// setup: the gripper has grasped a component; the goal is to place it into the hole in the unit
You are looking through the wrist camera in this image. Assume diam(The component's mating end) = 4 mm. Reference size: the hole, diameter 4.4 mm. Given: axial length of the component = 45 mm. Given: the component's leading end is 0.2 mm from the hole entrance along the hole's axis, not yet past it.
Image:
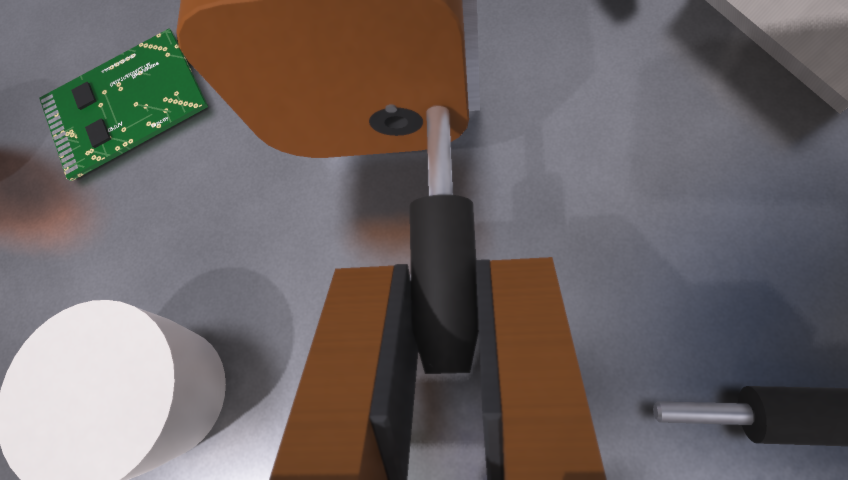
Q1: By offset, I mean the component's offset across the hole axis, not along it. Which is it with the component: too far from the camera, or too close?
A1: Too close to the camera, 4.6 mm.
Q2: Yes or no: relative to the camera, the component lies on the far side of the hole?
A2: No
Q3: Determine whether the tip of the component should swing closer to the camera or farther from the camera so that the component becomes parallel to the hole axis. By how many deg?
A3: Farther, 2 degrees
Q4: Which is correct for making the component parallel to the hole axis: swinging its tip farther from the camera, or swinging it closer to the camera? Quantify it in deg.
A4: Farther, 2 degrees
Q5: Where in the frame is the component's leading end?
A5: (437, 108)
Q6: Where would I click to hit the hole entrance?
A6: (396, 122)
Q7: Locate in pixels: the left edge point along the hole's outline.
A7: (384, 122)
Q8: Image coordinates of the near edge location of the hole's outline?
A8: (395, 115)
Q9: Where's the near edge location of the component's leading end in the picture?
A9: (437, 104)
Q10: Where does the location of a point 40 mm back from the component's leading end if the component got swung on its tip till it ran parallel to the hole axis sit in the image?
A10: (446, 338)
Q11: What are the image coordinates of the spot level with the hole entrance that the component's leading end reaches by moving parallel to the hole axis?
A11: (437, 108)
